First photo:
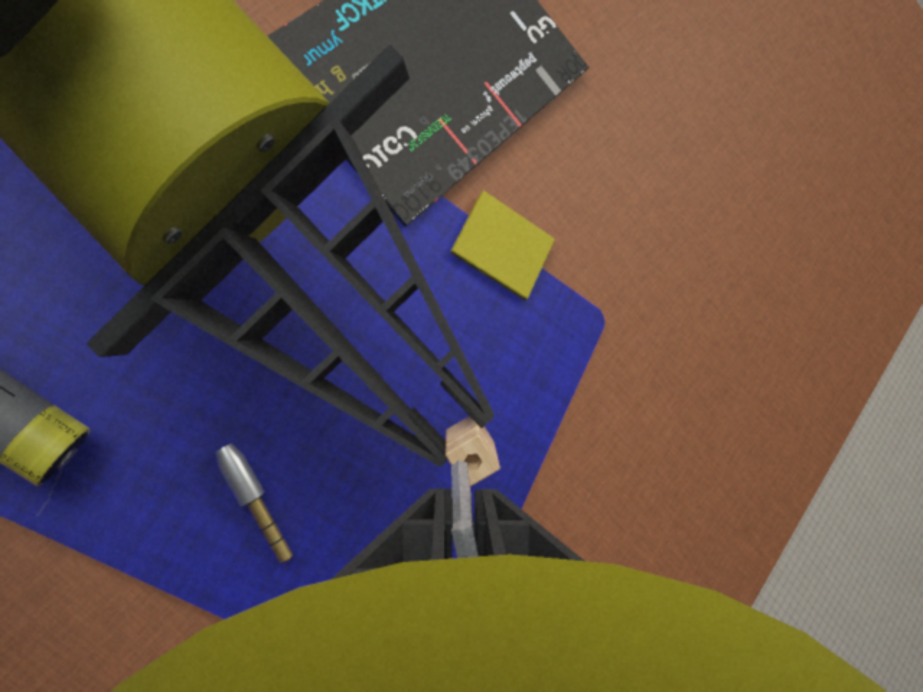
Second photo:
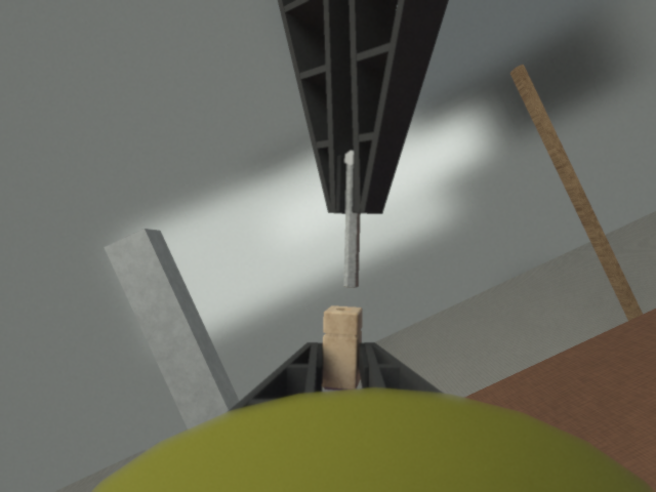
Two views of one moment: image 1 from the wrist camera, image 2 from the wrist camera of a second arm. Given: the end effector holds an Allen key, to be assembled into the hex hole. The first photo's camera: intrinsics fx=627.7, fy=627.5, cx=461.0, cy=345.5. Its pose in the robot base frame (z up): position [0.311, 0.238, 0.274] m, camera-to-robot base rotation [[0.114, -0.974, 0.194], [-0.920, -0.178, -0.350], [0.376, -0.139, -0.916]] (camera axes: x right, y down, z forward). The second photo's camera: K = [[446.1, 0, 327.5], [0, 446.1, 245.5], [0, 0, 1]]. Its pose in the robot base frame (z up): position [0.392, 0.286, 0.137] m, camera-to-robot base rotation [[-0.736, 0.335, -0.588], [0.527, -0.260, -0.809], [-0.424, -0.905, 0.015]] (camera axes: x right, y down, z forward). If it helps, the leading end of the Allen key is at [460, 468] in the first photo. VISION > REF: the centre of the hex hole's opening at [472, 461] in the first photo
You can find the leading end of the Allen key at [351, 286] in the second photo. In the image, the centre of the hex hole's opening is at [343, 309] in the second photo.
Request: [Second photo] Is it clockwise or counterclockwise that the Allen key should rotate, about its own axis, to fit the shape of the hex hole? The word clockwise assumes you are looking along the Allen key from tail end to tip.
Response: Counterclockwise
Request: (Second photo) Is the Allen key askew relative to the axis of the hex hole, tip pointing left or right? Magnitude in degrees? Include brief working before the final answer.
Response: Tip at [351, 286]
20 mm back along its center line: [352, 220]
If it were straight, that would be at [352, 220]
The difference has a component of 0.0 px right
At about 3.33 px/mm, that's 0.0 / 3.33 = 0.0 mm
Its tail end leans asin(0.0 / 20) = 0° that way
Final answer: 0°
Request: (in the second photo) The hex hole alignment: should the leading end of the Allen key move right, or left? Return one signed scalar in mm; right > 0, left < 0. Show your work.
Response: Tip at [351, 286], hex hole at [343, 309]
Gap along the axis ≈ 7.4 mm
Pushed straight in, it lands at [350, 311]
Its miss has a component of 6.7 px right
Scale that way ≈ 3.27 px/mm
Offset = 6.7 / 3.27 = 2.0 mm
Final answer: -2.0
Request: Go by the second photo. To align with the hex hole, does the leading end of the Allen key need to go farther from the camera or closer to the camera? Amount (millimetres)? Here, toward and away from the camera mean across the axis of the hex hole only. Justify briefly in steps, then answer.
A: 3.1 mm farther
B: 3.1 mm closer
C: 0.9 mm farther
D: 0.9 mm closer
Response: The second photo: tip at [351, 286], hex hole at [343, 309]
The first photo: tip at [460, 468], hex hole at [472, 461]
Let g be the gap along the axis, d the offset away from the second photo's camera, and s the offset to the right in the second photo
s ≈ 2.1 mm
In the second photo it looks 6.8 mm out along the axis: 0.98 g + 0.18 d = 6.8
In the first photo it looks 1.2 mm out along the axis: 0.33 g + 0.78 d + 0.53 s = 1.2
Solving: g = 7.5 mm, d = -3.1 mm
Final answer: A
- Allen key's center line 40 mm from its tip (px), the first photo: [463, 539]
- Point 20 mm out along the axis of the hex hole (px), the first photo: [476, 490]
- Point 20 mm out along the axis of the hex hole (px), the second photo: [345, 244]
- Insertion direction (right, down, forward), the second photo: [-0.03, 1.00, 0.04]
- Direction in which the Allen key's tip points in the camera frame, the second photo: [-0.03, 1.00, 0.04]
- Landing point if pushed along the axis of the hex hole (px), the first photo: [459, 458]
